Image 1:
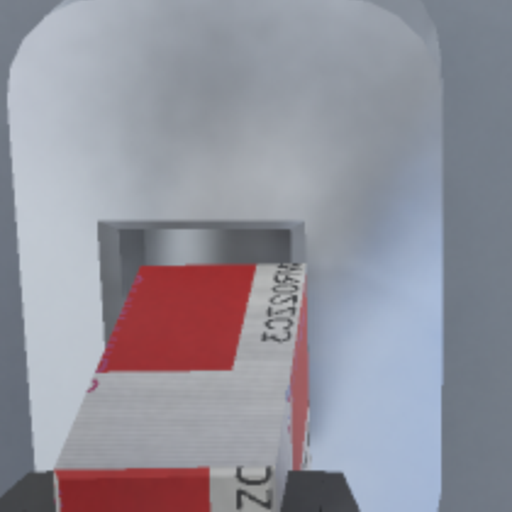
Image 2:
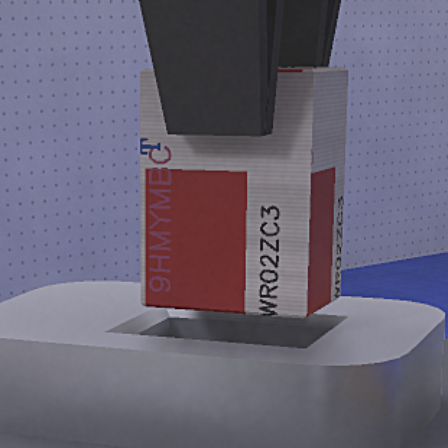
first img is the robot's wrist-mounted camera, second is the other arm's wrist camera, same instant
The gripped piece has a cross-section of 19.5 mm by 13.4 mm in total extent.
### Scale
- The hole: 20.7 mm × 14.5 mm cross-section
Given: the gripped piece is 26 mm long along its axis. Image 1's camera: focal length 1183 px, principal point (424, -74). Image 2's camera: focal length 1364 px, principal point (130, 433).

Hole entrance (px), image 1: (206, 348)
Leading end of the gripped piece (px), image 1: (228, 370)
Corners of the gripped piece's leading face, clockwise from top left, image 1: (141, 263), (306, 261), (310, 472), (152, 475)
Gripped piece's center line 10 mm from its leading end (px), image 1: (210, 446)
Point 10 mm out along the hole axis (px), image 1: (182, 420)
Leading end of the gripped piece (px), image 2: (241, 303)
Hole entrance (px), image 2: (229, 323)
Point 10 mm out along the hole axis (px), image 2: (229, 236)
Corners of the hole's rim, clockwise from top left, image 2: (120, 330), (169, 305), (334, 317), (297, 344)
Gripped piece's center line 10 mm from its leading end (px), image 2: (243, 215)
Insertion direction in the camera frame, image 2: [0.02, 0.96, 0.29]
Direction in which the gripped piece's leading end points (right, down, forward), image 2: [0.00, 0.96, 0.27]
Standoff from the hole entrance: 2.1 mm
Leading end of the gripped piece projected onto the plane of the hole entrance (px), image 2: (241, 320)
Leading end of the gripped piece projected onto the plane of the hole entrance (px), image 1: (232, 356)

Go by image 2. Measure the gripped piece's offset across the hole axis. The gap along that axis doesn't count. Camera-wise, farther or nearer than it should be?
Farther

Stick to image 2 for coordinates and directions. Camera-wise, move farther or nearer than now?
Nearer

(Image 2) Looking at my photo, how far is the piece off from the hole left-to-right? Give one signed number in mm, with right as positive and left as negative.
+1.4 mm

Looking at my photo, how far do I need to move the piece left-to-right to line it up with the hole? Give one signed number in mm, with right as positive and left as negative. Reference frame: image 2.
-1.4 mm

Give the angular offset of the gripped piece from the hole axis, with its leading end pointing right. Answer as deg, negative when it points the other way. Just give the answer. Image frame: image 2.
-1

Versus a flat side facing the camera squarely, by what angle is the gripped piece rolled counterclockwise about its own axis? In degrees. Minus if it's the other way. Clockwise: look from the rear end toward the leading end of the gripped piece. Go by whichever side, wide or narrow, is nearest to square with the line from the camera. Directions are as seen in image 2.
-19
